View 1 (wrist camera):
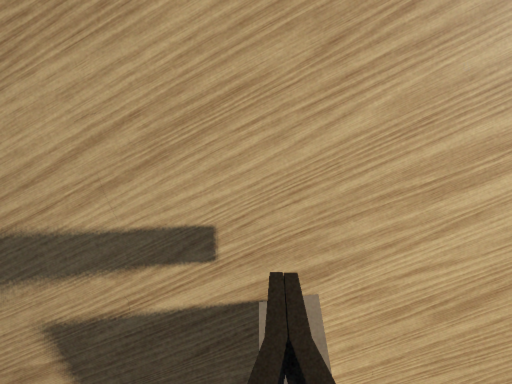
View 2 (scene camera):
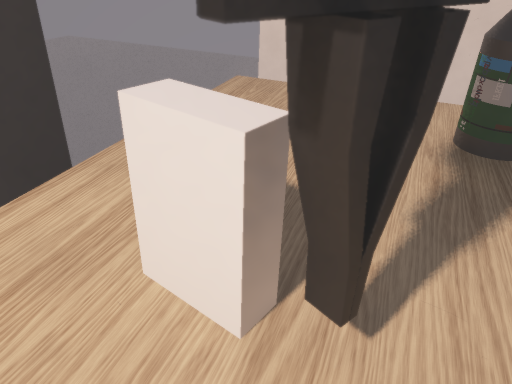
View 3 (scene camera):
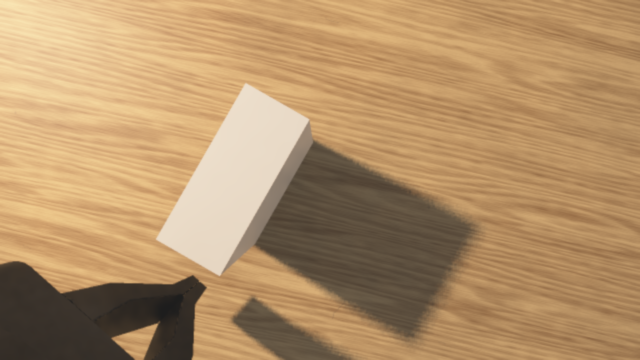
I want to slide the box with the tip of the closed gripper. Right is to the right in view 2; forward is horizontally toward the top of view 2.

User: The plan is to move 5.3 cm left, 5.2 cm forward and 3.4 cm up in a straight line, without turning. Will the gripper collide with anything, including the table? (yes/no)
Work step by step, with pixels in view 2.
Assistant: Path of the gripper's tip: (330, 306) to (200, 159)
Height above the table: 3.1 cm to 6.5 cm
After 2.2 cm, a finger hits the box at (250, 130).
Answer: yes
